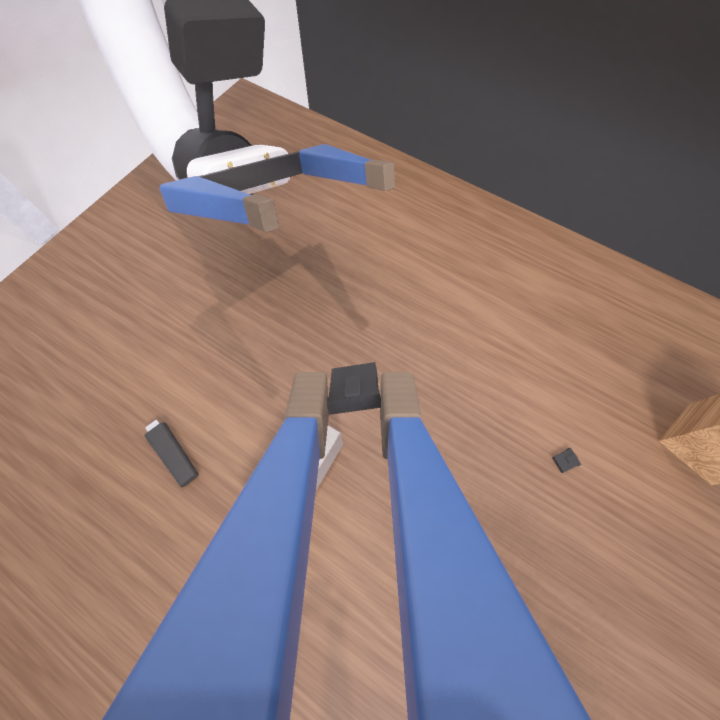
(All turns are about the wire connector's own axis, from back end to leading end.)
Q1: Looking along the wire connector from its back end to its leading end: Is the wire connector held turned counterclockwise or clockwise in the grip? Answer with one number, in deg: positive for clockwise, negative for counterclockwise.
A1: -10
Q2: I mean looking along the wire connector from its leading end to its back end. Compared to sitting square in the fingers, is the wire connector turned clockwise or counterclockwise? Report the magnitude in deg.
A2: 10 deg clockwise
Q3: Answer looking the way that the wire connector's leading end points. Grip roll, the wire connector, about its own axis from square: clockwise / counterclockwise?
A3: Counterclockwise
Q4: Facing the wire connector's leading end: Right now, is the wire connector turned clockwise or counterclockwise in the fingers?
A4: Clockwise
